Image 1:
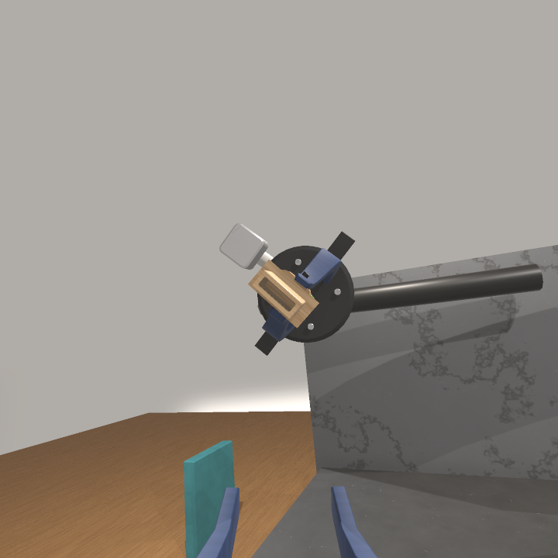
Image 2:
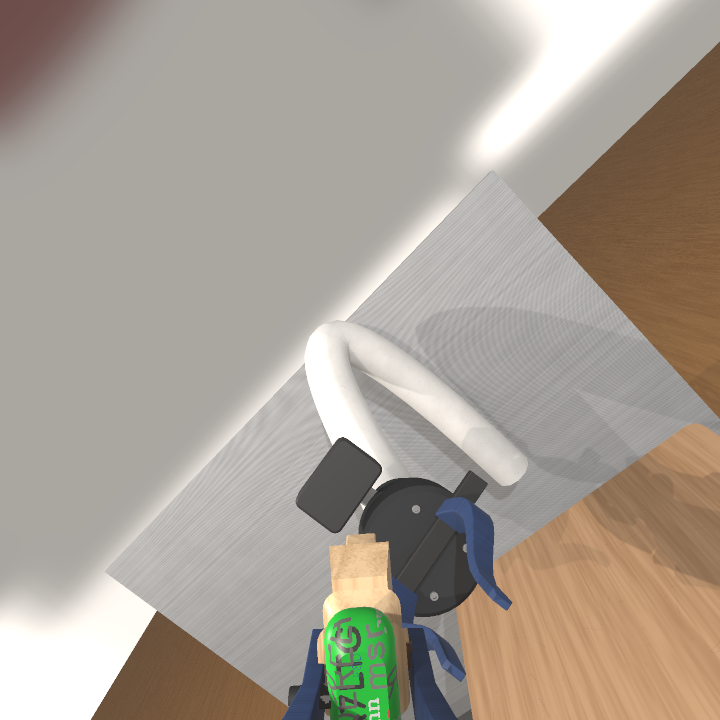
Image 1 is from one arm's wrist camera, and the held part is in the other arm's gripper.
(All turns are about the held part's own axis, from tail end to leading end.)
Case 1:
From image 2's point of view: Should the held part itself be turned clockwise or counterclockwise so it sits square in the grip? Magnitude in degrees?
clockwise, 4 degrees
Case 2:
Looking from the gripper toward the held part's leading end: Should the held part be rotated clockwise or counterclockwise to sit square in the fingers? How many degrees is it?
clockwise, 4 degrees
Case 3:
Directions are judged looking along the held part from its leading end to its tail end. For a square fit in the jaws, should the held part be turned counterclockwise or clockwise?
counterclockwise
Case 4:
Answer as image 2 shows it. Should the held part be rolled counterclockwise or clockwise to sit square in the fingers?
clockwise
